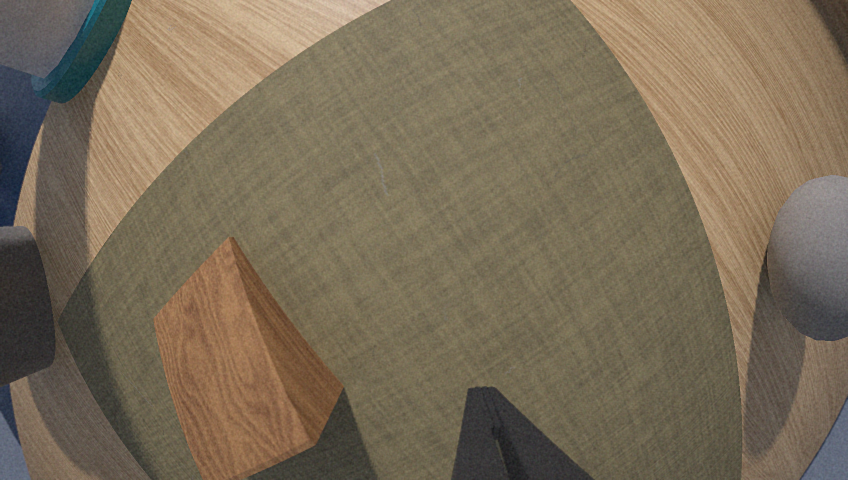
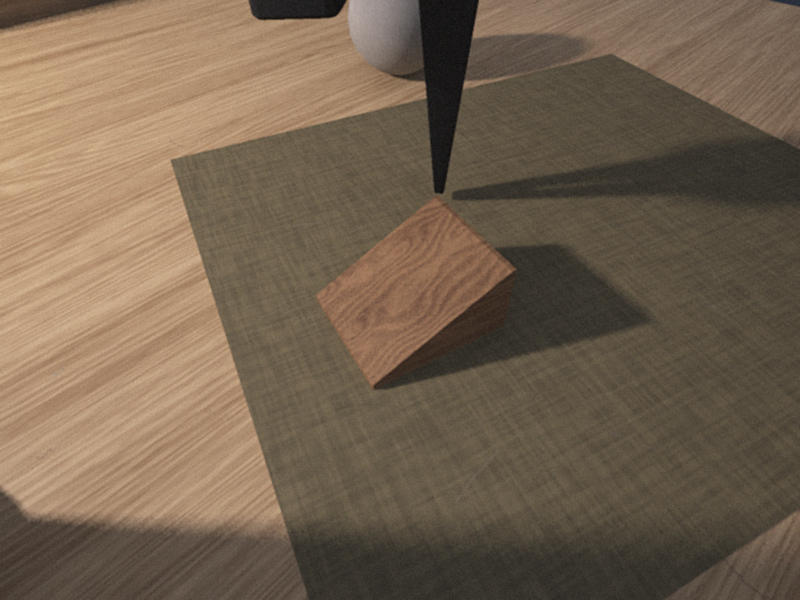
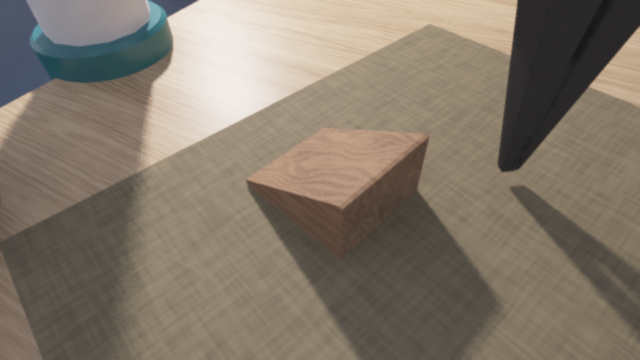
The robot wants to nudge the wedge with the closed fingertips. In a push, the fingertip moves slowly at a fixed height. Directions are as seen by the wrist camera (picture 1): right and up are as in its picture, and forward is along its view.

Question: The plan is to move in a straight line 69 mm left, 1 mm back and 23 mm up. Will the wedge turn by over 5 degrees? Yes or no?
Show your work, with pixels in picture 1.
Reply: The push goes from [480, 392] to [261, 319].
In picture 1, it goes mostly left.
The center of mass is at [236, 384]. Projected to the push's height, it's at [244, 376].
The push's line passes above the center of mass.
Pushing left, above the center of mass, turns it counterclockwise.
Answer: Yes

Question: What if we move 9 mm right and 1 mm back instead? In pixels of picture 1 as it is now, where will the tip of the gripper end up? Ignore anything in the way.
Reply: [507, 393]
